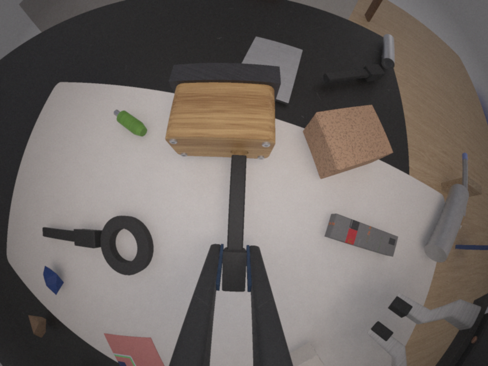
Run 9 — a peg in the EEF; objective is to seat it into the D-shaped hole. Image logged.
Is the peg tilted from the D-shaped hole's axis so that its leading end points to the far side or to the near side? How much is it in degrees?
Far side, 0.4 deg
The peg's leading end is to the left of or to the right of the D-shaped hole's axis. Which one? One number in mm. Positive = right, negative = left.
-0.1
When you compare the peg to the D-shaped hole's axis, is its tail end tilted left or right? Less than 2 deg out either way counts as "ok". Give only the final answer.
ok
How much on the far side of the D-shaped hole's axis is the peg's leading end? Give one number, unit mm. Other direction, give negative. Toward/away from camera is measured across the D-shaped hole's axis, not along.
1.6
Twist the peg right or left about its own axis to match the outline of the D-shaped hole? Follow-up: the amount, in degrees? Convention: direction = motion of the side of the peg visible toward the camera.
Unclear from this view: somewhere between 17.0 deg left and 14.0 deg right. I'd look again from closer, or from another side.
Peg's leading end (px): (239, 156)
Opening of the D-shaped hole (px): (239, 152)
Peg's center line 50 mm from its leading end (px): (235, 235)
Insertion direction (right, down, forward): [0.04, -0.98, 0.18]
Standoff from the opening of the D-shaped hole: 2.1 mm
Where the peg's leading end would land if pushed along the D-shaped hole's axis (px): (239, 153)
